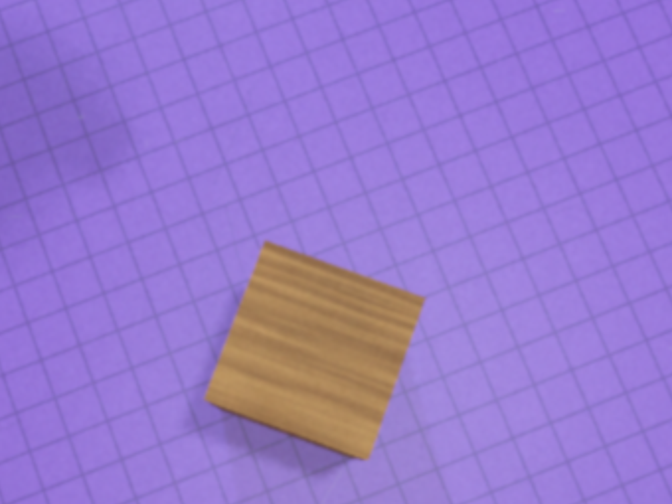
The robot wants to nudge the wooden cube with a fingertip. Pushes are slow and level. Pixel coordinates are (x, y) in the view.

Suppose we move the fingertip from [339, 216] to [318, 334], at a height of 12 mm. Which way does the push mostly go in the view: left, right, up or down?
down

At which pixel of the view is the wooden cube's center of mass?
[313, 359]

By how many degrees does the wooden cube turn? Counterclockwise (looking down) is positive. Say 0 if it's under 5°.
0
